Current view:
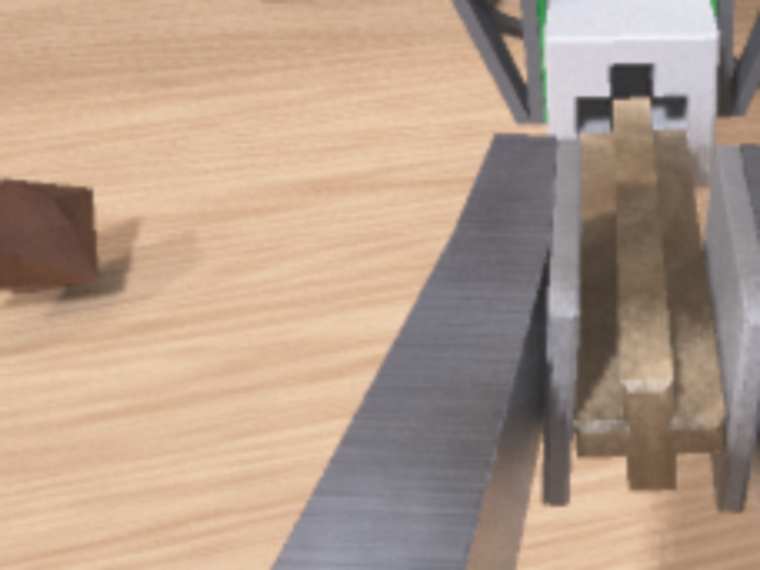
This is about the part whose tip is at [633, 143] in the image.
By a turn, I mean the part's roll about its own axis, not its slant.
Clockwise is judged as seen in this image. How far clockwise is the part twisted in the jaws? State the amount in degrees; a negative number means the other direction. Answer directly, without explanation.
-6
